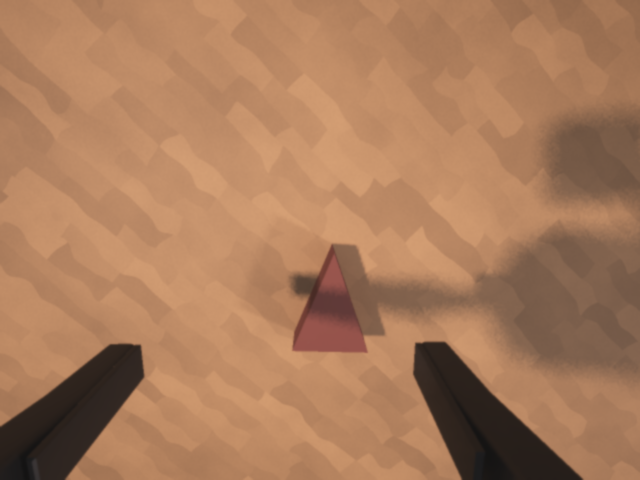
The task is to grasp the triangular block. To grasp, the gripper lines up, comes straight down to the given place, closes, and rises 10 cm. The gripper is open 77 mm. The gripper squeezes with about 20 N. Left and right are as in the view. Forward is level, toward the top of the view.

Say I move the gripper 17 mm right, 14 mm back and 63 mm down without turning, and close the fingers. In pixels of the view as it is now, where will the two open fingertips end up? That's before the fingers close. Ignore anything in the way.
(245, 315) and (413, 314)

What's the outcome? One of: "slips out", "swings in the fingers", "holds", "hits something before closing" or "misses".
holds

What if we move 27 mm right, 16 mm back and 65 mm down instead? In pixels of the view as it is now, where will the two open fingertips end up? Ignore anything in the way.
(267, 317) and (432, 316)
